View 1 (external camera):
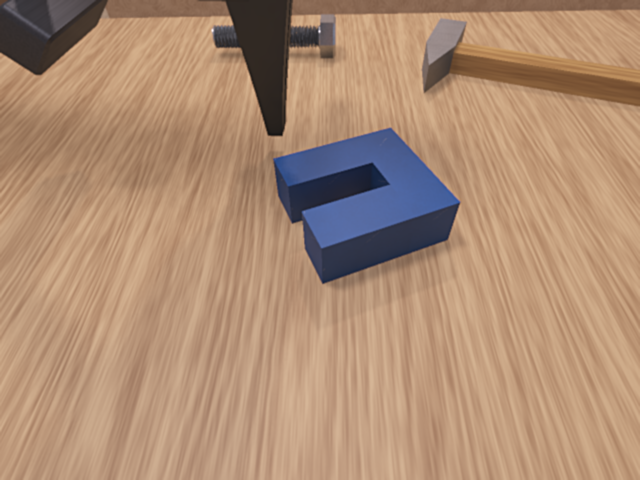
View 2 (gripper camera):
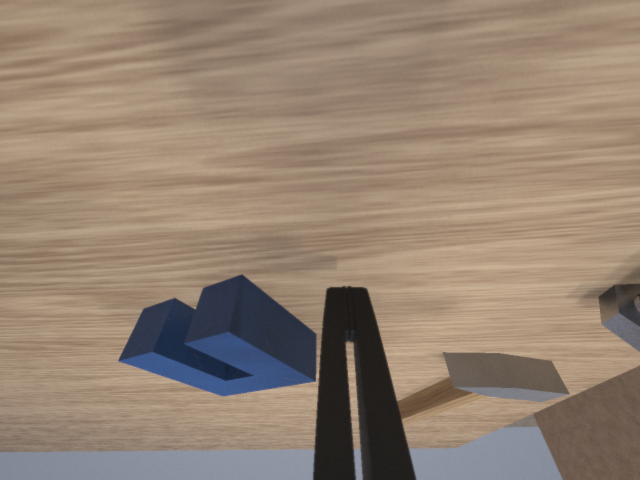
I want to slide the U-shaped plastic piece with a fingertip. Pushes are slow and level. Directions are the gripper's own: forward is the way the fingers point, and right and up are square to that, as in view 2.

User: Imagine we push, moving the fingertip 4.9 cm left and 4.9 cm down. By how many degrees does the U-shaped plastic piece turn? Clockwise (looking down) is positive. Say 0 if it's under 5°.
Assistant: 0

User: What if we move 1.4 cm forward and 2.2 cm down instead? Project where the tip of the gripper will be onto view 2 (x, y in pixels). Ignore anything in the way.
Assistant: (342, 290)
